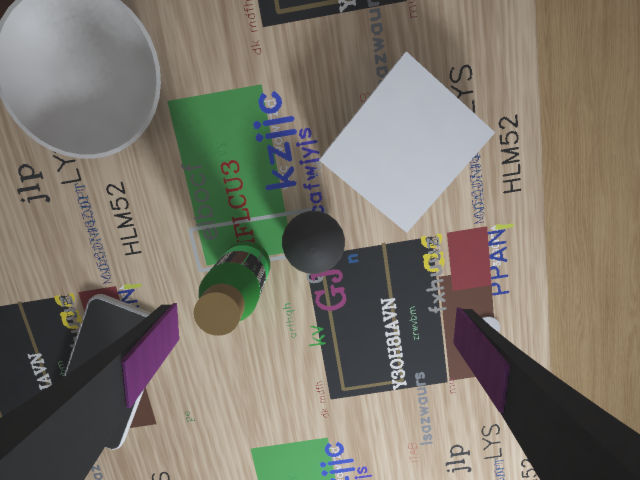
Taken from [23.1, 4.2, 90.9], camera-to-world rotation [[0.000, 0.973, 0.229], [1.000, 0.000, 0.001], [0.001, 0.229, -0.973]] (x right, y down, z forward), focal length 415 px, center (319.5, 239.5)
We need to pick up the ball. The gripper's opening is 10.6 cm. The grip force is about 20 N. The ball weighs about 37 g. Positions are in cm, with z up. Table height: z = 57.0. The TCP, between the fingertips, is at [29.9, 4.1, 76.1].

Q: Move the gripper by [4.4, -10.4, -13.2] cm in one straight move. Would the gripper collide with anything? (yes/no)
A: yes

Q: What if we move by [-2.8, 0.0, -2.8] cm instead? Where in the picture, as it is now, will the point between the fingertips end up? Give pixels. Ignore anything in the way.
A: [317, 235]

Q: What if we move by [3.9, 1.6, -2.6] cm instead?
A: [351, 376]

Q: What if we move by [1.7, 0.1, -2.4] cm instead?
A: [318, 335]

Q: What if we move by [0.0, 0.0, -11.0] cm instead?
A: [317, 250]
